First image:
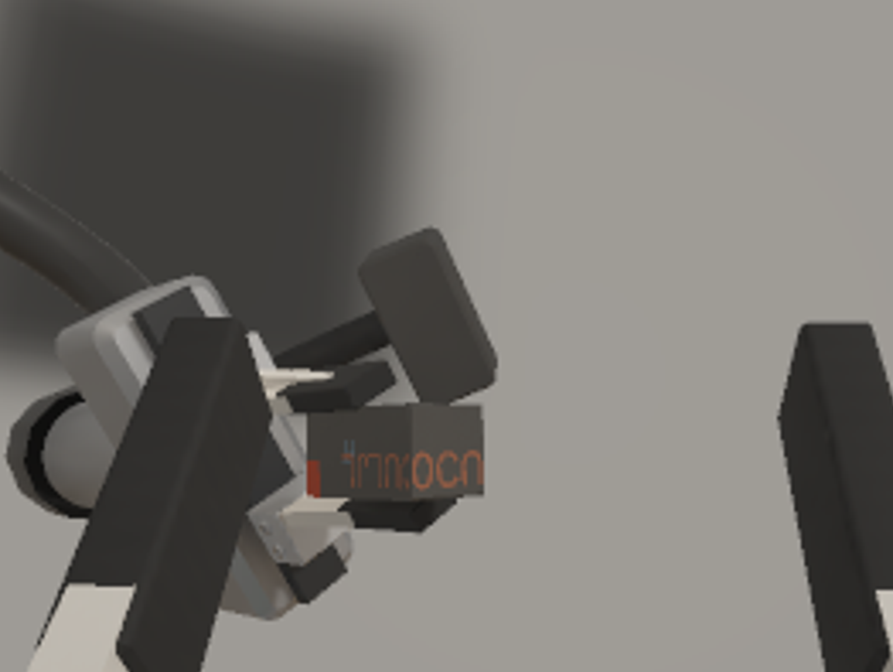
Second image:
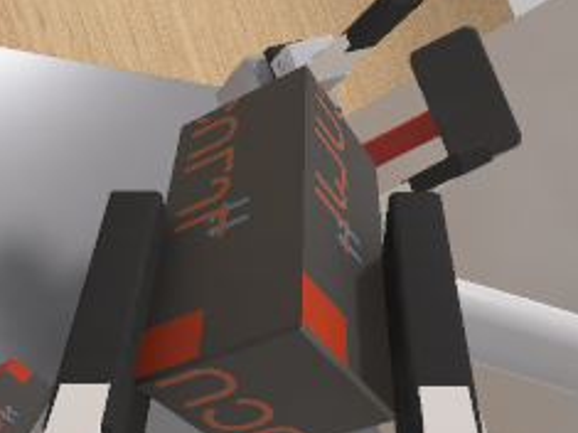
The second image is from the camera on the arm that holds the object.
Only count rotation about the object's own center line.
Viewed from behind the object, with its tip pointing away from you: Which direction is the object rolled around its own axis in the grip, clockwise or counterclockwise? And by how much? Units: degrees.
Counterclockwise, 31°
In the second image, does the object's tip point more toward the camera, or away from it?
Away
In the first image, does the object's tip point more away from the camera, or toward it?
Toward
